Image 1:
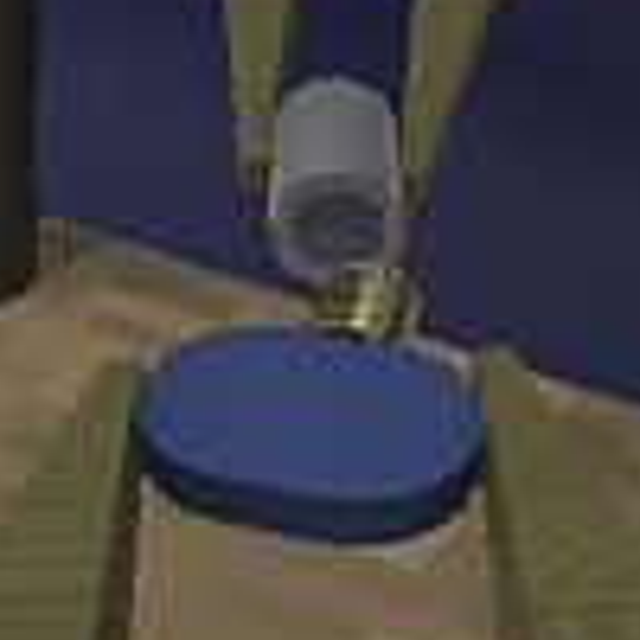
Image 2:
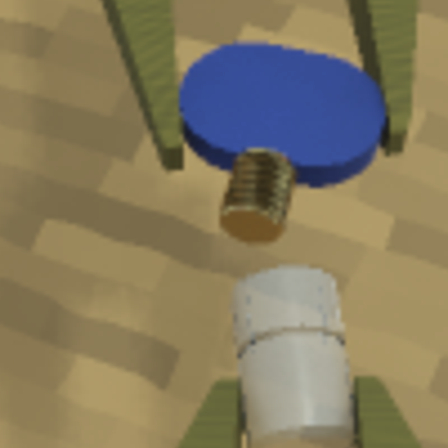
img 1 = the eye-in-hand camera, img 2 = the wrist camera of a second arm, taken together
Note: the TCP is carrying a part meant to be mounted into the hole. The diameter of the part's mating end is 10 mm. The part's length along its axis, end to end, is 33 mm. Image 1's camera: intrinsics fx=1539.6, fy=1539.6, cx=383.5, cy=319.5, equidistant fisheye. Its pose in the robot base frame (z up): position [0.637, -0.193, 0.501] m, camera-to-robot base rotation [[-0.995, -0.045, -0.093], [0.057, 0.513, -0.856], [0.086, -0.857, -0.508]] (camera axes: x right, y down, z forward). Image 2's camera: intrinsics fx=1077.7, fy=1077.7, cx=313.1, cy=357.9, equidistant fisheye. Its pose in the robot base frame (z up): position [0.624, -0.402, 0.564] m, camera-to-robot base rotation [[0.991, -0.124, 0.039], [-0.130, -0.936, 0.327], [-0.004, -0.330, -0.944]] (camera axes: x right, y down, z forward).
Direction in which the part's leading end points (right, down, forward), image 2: [-0.19, 0.88, -0.43]
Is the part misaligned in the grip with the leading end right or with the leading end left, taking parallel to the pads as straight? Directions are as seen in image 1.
Right
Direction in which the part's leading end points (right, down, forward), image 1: [0.27, -0.57, 0.77]
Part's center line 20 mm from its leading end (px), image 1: [316, 416]
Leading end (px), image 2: [249, 227]
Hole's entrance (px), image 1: [338, 231]
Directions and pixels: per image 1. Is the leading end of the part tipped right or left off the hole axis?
Right
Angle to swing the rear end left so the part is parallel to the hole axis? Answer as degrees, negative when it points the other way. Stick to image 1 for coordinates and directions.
-19
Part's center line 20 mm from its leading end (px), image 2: [278, 123]
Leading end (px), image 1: [375, 296]
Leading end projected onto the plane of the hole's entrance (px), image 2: [258, 297]
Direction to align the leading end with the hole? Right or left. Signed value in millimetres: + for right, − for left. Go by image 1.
-3
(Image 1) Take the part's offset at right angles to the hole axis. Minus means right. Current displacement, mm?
-3 mm
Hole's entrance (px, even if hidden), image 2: [282, 292]
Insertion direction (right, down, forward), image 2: [0.13, 0.91, -0.39]
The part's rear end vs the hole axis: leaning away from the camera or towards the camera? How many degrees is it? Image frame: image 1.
1° away
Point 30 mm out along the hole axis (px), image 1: [347, 399]
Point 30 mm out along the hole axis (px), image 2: [260, 120]
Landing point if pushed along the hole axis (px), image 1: [370, 238]
